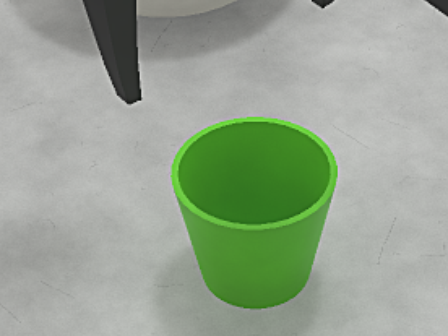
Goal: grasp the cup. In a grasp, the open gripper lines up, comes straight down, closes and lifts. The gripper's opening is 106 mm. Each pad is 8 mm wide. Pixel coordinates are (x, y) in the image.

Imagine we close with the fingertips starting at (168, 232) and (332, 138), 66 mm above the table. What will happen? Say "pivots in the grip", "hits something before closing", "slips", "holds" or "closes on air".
holds
